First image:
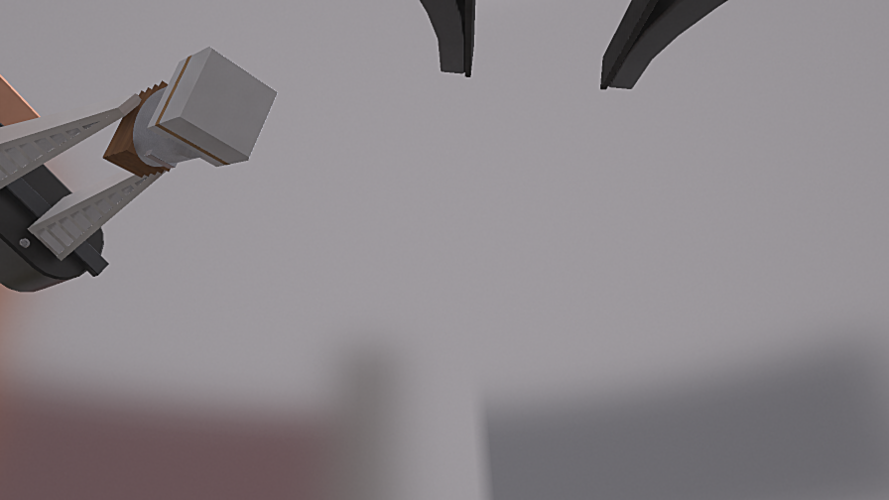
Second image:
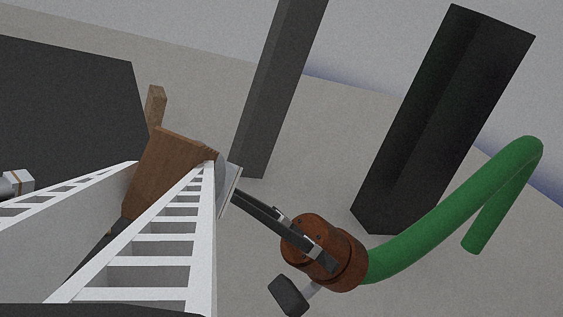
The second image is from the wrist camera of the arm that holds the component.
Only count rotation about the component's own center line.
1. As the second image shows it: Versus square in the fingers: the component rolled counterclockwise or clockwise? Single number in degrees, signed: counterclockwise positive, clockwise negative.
-22

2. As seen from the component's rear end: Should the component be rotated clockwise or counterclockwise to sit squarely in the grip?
counterclockwise
